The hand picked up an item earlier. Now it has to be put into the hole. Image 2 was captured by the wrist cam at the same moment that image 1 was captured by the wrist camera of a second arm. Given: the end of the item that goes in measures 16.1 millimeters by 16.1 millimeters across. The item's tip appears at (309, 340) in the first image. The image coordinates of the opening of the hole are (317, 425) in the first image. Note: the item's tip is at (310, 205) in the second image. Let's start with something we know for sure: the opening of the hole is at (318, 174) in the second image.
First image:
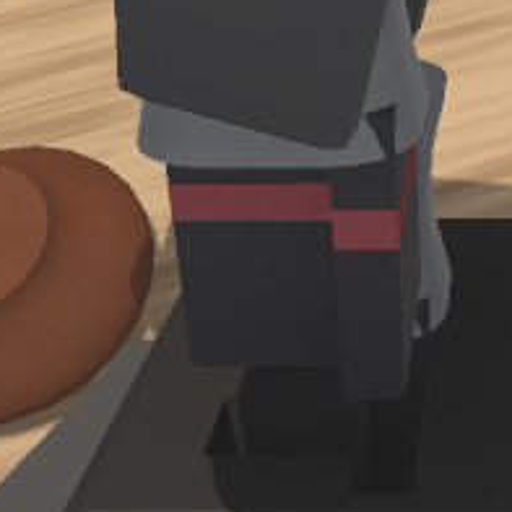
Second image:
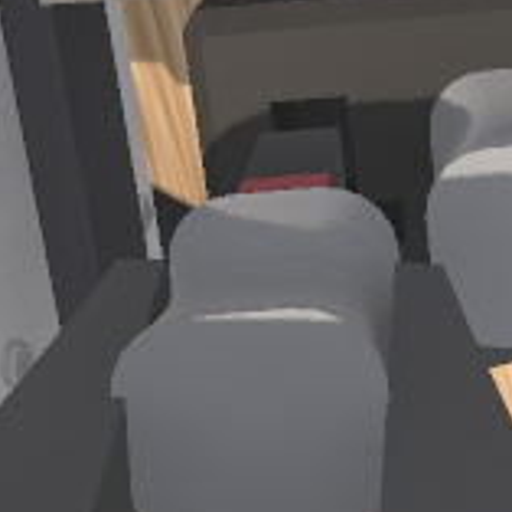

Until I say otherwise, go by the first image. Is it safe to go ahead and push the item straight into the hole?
Yes. It's lined up and straight, so guide it straight in.
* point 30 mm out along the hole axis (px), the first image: (289, 65)
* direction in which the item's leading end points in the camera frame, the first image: [0.00, 0.92, 0.39]
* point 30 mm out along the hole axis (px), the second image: (284, 319)
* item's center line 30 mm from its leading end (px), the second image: (272, 367)
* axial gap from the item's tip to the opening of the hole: 0.78 cm
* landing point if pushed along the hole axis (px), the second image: (317, 173)
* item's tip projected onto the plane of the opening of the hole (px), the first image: (315, 425)
